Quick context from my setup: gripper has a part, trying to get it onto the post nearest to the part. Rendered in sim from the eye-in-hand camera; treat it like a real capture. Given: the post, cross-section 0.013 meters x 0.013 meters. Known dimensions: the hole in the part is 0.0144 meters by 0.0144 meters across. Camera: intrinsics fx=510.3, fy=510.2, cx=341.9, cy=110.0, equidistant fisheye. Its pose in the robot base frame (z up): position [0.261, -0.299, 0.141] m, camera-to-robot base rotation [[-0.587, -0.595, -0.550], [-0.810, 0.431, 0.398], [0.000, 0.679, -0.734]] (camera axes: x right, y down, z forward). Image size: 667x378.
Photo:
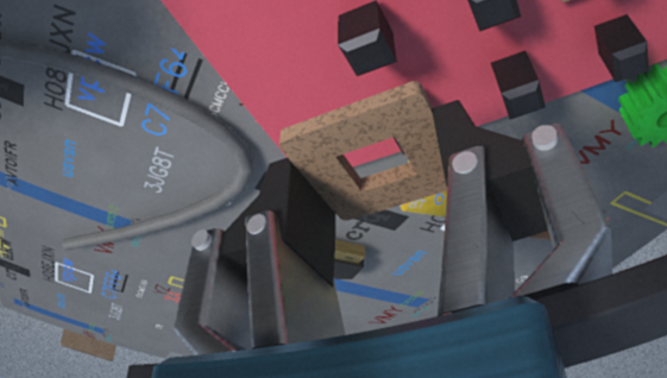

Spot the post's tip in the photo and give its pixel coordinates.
(368, 57)
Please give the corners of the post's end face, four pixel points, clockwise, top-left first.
(347, 51), (376, 40), (388, 63), (360, 74)
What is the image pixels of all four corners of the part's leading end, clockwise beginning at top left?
(277, 129), (418, 78), (463, 171), (342, 208)
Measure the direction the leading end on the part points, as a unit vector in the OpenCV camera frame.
[-0.02, -0.68, 0.73]
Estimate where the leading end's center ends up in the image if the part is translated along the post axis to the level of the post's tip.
(370, 61)
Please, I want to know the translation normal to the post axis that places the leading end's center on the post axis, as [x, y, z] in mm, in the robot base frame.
[1.4, -0.2, 0.0]
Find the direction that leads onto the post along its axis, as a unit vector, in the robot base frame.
[0.00, 0.00, -1.00]
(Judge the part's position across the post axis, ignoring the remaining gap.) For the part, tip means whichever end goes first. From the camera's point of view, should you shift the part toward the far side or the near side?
The near side
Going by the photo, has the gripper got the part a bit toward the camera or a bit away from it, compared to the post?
A bit away from the camera, 1.3 mm.
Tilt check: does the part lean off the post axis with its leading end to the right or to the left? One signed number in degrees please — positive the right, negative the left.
-1
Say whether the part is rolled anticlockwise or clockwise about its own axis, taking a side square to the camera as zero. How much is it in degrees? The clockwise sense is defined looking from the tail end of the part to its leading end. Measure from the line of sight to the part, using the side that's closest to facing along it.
20° anticlockwise
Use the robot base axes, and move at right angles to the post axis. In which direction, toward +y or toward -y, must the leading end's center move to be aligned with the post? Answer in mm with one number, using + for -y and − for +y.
+0.2
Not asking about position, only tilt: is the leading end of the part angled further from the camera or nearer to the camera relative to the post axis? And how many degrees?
0°
